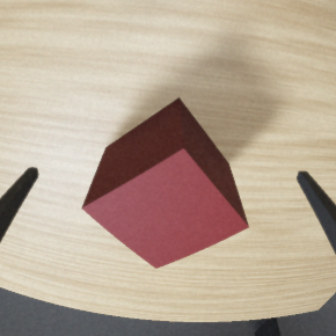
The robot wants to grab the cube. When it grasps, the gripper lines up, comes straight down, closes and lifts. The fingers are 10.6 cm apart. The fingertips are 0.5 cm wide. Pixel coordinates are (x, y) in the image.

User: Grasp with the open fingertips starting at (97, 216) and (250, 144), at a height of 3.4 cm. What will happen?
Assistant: It's held firmly, and lifts cleanly.
